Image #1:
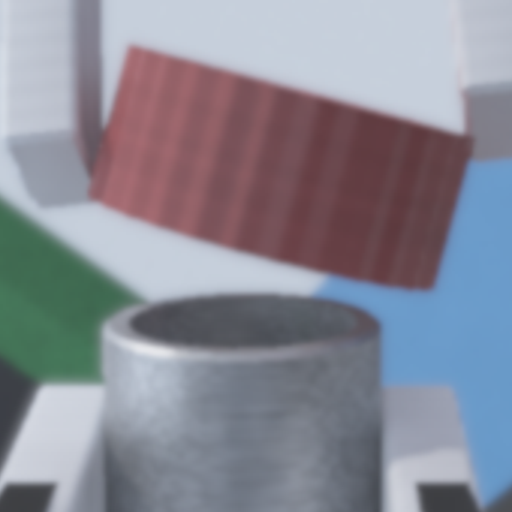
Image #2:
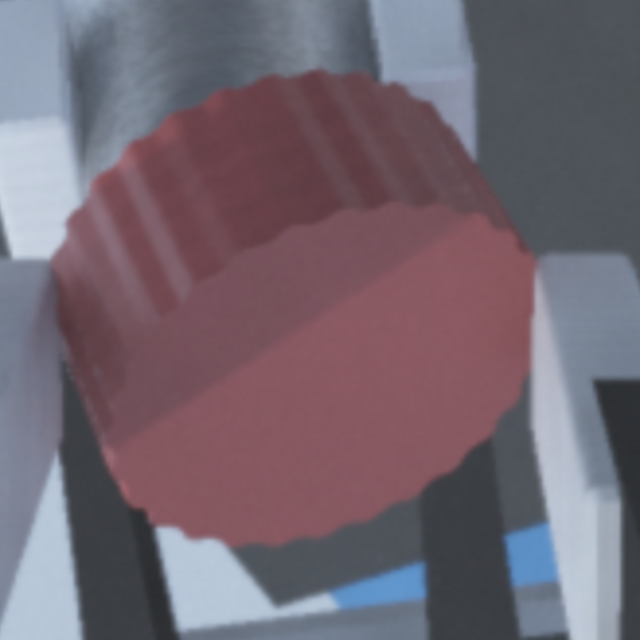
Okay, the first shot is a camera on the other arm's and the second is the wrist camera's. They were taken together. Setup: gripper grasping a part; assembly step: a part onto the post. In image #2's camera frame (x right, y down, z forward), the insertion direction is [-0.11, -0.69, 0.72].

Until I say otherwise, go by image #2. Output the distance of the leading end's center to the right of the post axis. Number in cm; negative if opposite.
0.10

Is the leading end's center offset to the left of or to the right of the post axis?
right
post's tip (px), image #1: (242, 320)
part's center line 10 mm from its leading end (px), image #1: (297, 106)
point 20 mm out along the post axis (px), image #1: (240, 29)
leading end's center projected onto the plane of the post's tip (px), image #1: (261, 299)

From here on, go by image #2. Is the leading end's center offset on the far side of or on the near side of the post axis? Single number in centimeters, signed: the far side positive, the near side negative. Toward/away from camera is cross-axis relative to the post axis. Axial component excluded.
-0.67

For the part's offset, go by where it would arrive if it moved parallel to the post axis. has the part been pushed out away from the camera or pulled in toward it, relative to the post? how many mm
pulled in toward the camera, 6.7 mm
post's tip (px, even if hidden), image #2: (246, 257)
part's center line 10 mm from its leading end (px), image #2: (324, 365)

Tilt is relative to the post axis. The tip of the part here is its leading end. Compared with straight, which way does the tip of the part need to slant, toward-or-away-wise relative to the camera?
Toward the camera
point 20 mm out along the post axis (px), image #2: (277, 547)
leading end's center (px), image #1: (261, 241)
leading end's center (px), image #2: (262, 243)
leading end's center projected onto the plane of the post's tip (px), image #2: (256, 186)
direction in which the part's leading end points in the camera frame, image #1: [-0.26, 0.96, 0.01]
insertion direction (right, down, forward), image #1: [0.00, 0.99, 0.11]

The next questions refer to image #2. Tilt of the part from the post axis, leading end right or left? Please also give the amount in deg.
15° left
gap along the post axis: 0.42 cm

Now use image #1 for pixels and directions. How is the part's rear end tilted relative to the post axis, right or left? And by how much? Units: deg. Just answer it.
16° right

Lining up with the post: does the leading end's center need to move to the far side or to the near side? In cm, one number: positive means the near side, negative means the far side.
0.67

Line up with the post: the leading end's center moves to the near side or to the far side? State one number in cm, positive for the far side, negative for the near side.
-0.67

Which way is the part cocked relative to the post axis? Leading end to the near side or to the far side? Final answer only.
near side
